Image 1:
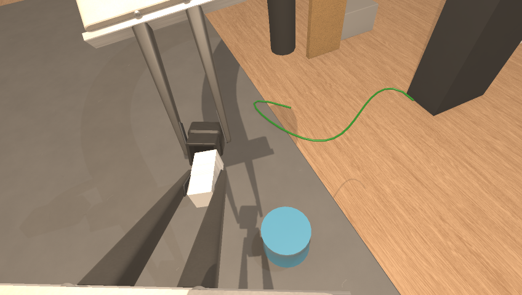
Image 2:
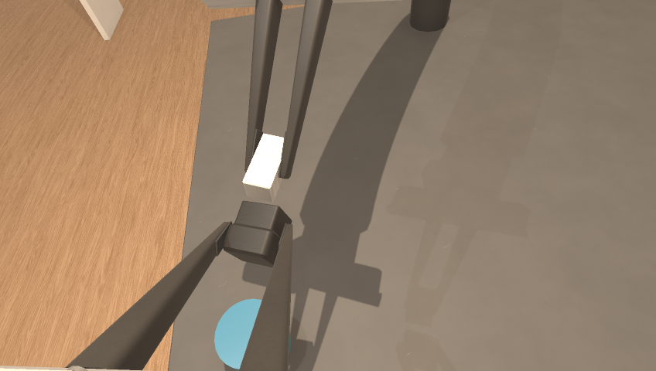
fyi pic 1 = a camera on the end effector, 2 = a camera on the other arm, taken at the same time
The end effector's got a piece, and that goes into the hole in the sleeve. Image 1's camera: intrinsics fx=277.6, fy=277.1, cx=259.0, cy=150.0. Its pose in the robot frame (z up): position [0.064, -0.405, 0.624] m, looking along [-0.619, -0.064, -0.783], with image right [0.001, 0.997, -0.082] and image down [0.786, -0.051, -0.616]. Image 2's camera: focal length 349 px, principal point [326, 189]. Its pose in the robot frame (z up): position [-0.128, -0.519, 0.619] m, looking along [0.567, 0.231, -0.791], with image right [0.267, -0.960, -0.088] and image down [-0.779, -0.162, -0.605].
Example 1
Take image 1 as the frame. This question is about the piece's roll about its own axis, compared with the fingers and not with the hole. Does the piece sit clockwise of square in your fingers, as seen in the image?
No
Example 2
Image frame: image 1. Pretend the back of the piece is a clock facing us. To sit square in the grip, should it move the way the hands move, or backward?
It should move the way the hands move, 13.3°.
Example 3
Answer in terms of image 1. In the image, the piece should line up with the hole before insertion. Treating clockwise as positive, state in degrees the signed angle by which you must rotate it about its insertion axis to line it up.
+13.4°
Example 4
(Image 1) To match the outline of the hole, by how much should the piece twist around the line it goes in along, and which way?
Clockwise, 13.4°.
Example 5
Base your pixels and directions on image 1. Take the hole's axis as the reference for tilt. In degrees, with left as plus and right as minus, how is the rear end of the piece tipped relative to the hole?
-4.1°
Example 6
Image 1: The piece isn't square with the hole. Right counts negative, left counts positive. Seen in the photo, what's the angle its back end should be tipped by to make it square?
4.1°
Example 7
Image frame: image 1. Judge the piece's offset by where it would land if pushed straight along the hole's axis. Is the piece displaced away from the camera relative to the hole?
No
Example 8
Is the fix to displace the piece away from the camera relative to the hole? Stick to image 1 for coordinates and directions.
Yes
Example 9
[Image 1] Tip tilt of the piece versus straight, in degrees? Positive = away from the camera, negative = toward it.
-6.7°
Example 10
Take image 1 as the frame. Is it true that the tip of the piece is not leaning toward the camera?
No
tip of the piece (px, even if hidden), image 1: [209, 158]
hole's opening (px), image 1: [202, 155]
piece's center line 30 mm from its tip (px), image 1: [203, 197]
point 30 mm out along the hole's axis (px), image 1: [193, 188]
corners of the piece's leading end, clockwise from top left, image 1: [196, 152], [216, 149], [222, 162], [203, 166]
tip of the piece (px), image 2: [258, 192]
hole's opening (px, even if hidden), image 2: [268, 210]
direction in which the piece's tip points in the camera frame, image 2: [-0.24, 0.83, -0.50]
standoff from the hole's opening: 7.0 mm
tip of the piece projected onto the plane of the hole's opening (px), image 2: [253, 205]
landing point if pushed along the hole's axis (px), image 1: [211, 151]
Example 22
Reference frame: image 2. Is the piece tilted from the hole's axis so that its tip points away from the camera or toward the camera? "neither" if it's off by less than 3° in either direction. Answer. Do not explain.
toward
